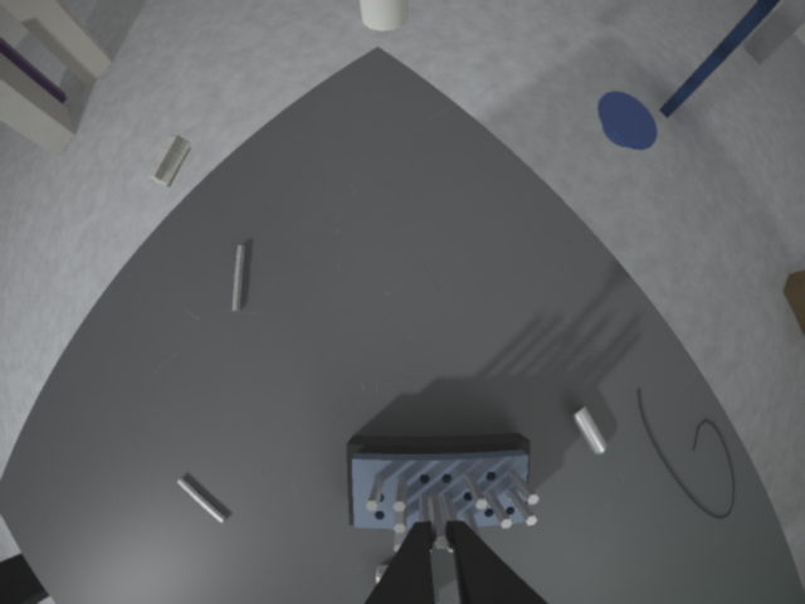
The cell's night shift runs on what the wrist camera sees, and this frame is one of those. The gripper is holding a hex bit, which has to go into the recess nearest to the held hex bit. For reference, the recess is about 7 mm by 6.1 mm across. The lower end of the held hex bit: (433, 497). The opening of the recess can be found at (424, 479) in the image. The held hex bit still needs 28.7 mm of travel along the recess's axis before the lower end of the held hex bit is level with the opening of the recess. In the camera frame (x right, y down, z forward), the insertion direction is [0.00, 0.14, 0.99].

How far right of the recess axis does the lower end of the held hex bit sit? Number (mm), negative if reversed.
+4.0

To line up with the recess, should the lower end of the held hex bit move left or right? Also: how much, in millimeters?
left, 4.0 mm

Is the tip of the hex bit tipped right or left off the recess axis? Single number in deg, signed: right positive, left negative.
0
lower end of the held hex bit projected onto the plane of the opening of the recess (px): (431, 480)

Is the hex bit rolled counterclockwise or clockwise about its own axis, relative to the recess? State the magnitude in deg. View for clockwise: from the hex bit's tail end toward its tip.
Can't tell exactly from this view: somewhere between 11° clockwise and 19° counterclockwise. A closer look or another angle would help.
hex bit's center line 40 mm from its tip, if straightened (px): (439, 532)

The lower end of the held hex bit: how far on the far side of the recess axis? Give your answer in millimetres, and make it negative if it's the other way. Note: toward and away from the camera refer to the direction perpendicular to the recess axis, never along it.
+1.2
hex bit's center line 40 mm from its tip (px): (439, 532)
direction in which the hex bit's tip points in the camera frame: [0.00, 0.14, 0.99]
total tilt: 0°
